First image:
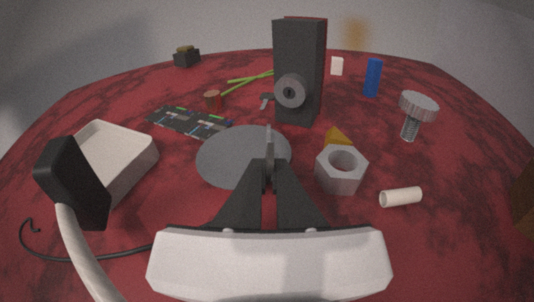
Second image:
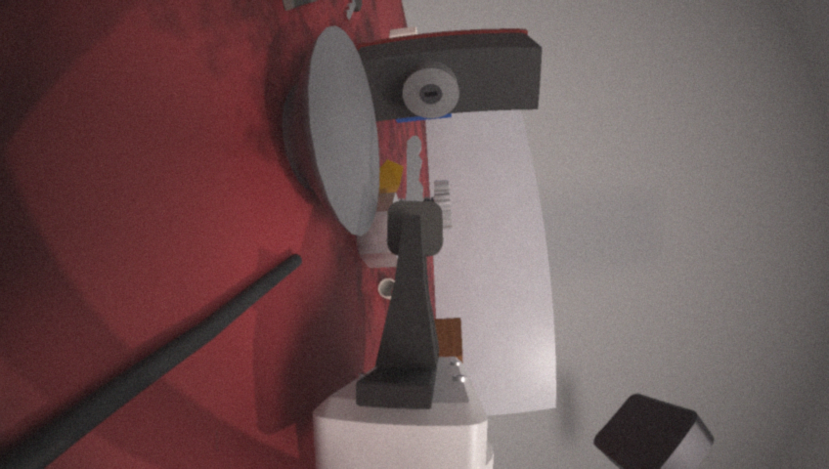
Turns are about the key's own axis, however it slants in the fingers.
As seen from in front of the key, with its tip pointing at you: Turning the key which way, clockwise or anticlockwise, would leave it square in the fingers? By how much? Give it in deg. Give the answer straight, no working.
7 deg clockwise
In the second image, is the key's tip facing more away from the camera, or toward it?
away
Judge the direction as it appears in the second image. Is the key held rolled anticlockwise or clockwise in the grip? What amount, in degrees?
7 deg clockwise
